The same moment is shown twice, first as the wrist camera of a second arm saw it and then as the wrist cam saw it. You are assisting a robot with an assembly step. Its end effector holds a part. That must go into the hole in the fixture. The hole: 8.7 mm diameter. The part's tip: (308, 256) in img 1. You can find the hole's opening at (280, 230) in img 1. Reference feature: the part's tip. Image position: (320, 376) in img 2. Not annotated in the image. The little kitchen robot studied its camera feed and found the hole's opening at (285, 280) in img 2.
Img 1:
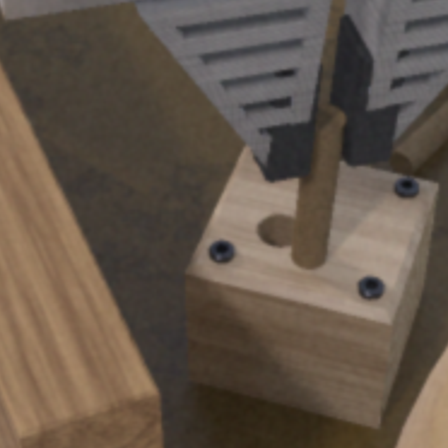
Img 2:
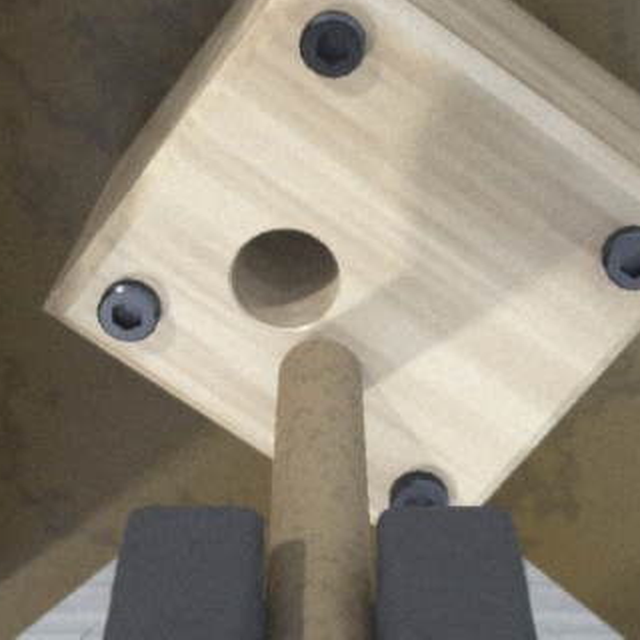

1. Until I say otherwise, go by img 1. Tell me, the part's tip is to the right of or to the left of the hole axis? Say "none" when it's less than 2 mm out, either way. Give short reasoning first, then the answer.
Leading end at (308, 256), hole at (280, 230)
Gap along the axis ≈ 0.3 mm
Pushed straight in, it lands at (308, 257)
Its miss has a component of 29.3 px to the right
Scale that way ≈ 5.28 px/mm
Offset = 29.3 / 5.28 = 5.5 mm
Final answer: right
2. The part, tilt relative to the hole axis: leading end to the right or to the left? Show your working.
Leading end at (308, 256)
30 mm back along its center line: (323, 138)
If it were straight, that would be at (315, 137)
The difference has a component of 8.2 px to the right
At about 5.82 px/mm, that's 8.2 / 5.82 = 1.4 mm
Its back end leans asin(1.4 / 30) = 3° that way, so its leading end points to the left
Final answer: left
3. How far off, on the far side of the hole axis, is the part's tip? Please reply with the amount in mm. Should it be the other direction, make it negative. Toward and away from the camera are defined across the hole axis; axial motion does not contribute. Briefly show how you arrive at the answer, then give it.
Img 1: leading end at (308, 256), hole at (280, 230)
Img 2: leading end at (320, 376), hole at (285, 280)
Let g be the gap along the axis, d the offset away from img 1's camera, and s the offset to the right in img 1
s ≈ 5.6 mm
In img 1 it looks -4.7 mm out along the axis: 0.69 g + 0.72 d - 0.01 s = -4.7
In img 2 it looks 7.1 mm out along the axis: 0.45 g - 0.87 d + 0.2 s = 7.1
Solving: g = 0.3 mm, d = -6.7 mm
Final answer: -6.7
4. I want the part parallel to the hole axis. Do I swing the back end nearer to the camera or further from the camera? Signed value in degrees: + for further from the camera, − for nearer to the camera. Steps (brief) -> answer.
If it were straight, the part would be seen about 43° from end-on
It's seen about 43° from end-on
Its back end leans 43 - 43 = 0°
Final answer: 0
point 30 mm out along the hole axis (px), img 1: (284, 111)
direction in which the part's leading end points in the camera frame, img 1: [-0.08, 0.64, 0.76]
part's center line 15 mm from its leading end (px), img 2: (320, 494)
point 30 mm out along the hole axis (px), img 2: (250, 521)
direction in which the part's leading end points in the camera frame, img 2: [0.00, -0.30, 0.95]
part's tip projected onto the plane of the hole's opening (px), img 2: (320, 374)
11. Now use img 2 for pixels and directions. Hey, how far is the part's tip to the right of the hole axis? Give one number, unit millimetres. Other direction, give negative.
3.6
